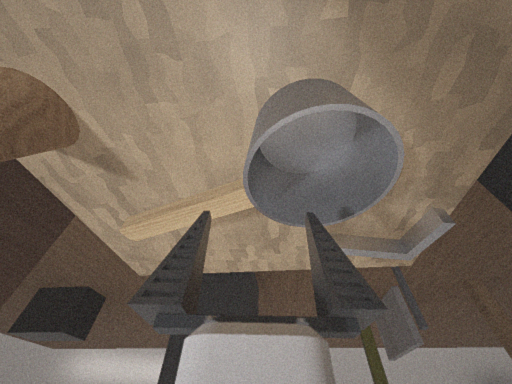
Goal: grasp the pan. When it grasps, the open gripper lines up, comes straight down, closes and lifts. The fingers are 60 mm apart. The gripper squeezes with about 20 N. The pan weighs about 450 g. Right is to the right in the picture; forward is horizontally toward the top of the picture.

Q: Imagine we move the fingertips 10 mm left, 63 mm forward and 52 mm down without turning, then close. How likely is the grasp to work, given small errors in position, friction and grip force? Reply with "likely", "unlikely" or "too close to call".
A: unlikely

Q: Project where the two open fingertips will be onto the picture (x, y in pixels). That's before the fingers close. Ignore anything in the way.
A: (194, 82) and (292, 83)

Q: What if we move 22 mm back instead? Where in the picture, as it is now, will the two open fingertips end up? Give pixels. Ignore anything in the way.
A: (215, 235) and (300, 236)

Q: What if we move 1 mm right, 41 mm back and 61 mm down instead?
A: (228, 194) and (290, 195)

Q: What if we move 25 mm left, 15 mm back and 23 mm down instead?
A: (186, 203) and (265, 205)

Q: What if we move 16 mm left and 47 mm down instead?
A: (200, 168) and (276, 169)

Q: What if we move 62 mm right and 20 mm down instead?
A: (304, 194) and (390, 195)

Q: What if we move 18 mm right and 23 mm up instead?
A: (236, 246) and (344, 248)

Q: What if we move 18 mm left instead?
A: (182, 214) and (276, 215)

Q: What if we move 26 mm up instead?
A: (202, 250) and (312, 253)
